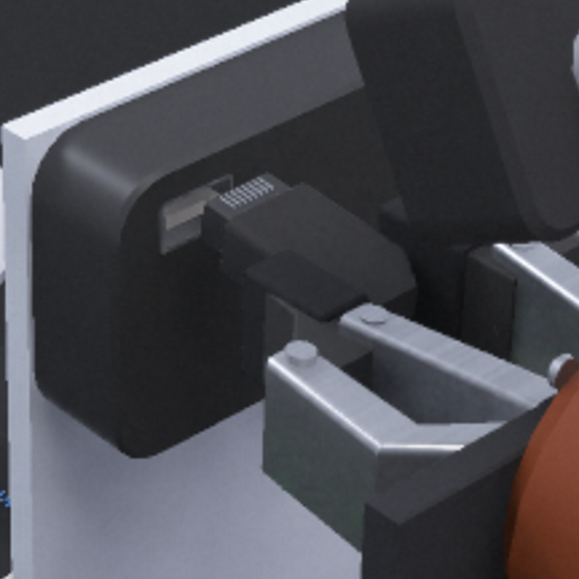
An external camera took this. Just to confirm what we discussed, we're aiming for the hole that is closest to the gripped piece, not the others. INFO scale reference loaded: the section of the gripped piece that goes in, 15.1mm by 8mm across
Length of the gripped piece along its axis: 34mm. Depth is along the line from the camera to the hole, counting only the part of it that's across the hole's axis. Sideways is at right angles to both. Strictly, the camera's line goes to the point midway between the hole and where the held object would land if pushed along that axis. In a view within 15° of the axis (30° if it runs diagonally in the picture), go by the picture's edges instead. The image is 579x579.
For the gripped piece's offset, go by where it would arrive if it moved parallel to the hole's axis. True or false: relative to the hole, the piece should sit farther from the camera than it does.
True
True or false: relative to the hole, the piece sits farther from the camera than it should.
False
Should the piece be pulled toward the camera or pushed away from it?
pushed
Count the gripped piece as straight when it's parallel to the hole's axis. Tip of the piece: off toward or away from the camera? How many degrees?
Toward, 6°
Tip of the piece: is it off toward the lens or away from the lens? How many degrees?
Toward the lens, 6°
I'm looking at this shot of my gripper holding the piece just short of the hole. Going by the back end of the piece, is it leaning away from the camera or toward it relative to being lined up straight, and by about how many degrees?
Away from the camera, 6°
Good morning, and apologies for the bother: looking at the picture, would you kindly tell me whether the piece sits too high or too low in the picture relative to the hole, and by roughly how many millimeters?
Too high, by 4.3 mm
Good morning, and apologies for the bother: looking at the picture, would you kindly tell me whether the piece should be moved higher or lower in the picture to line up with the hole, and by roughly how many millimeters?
Lower, by 4.3 mm
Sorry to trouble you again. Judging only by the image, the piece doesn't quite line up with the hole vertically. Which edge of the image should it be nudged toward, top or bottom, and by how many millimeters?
Bottom, 4.3 mm
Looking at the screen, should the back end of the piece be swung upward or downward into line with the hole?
upward
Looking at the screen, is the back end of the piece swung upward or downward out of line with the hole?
downward
